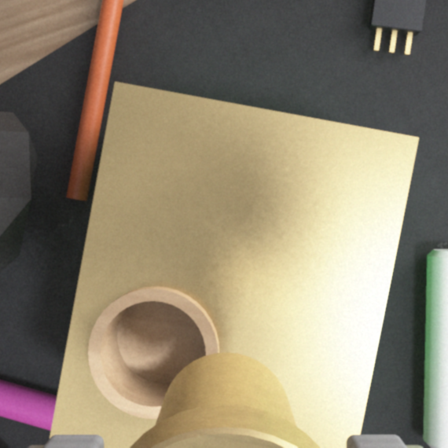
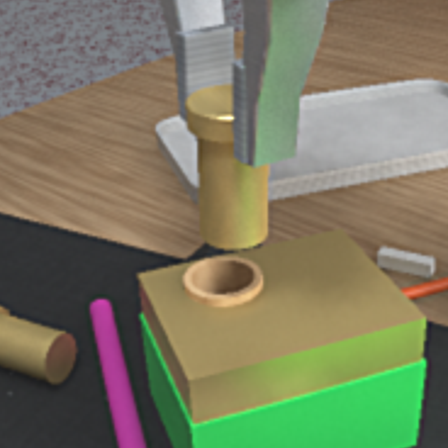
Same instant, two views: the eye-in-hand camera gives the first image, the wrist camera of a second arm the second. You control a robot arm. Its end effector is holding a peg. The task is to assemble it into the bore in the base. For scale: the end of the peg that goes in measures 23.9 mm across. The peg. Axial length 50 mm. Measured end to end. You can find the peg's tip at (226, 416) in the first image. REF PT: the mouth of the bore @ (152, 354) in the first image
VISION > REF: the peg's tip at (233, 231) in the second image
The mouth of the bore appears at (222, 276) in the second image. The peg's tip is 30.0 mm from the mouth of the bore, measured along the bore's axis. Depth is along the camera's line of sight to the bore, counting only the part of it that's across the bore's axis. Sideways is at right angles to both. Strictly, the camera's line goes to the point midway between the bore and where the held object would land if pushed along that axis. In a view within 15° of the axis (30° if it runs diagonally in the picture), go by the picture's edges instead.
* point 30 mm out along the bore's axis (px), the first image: (126, 394)
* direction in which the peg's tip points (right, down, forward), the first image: [0.00, 0.00, 1.00]
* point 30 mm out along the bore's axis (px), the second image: (218, 208)
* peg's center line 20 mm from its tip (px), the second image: (233, 181)
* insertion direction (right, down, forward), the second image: [0.07, 0.85, 0.52]
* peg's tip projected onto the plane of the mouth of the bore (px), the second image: (238, 302)
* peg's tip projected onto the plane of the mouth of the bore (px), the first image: (232, 371)

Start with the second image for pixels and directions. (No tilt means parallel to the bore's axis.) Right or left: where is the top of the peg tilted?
right

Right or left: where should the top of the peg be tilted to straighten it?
left

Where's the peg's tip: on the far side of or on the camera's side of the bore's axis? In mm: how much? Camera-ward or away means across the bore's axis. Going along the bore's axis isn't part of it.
18.3 mm to the camera's side

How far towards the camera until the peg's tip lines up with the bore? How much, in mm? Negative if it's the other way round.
-18.3

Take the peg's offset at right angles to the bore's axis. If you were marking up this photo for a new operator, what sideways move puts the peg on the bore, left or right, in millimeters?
Left, 5.1 mm

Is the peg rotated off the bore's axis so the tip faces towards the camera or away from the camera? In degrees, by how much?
1.6° away

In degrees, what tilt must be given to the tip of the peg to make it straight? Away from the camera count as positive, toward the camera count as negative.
-1.6°
